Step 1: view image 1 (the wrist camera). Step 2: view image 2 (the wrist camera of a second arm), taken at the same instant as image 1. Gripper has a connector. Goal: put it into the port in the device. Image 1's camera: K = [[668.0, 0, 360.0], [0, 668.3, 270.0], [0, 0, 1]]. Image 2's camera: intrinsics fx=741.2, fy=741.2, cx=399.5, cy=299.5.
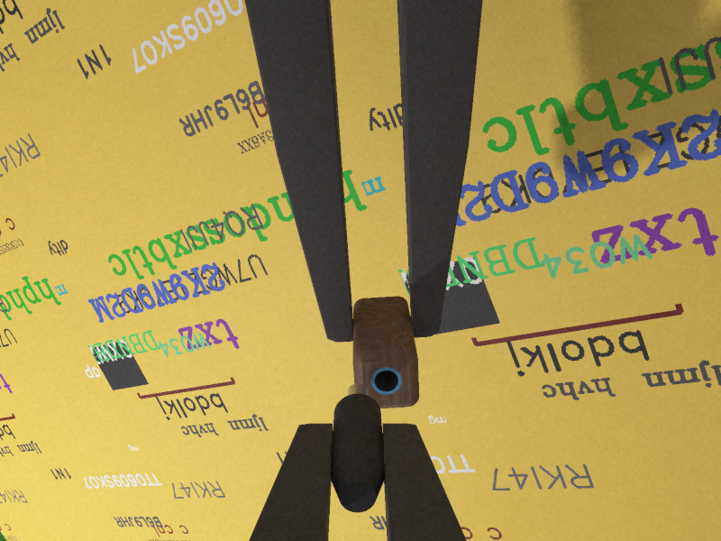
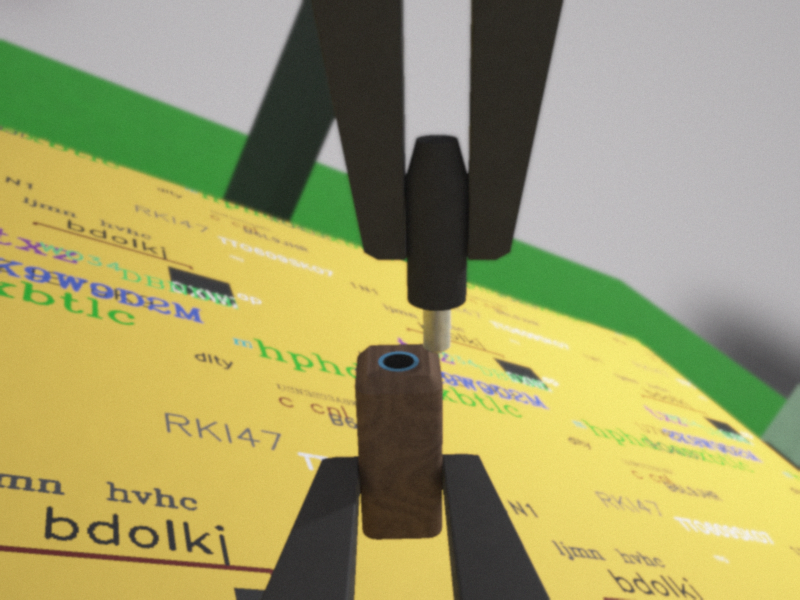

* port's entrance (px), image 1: (386, 380)
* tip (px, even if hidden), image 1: (357, 391)
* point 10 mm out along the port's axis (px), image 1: (388, 401)
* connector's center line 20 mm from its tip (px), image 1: (357, 435)
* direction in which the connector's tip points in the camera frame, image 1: [0.00, -0.34, 0.94]
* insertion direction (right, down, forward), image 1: [0.00, -0.34, 0.94]
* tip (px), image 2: (436, 348)
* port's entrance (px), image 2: (398, 361)
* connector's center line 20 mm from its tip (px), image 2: (436, 254)
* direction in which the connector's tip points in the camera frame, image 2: [0.02, 0.91, 0.41]
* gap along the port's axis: 1.8 mm
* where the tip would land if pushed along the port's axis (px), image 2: (436, 356)
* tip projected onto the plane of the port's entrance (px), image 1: (357, 387)
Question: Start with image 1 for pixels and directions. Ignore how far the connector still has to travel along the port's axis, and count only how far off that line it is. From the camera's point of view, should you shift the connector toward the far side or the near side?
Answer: The near side
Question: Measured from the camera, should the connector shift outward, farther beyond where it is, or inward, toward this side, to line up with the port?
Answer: Inward
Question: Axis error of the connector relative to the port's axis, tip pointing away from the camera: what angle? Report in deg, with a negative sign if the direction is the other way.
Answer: 0
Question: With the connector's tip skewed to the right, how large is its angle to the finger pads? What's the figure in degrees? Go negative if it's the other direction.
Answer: 0
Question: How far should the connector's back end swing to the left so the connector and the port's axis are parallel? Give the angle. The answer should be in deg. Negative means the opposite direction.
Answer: 0
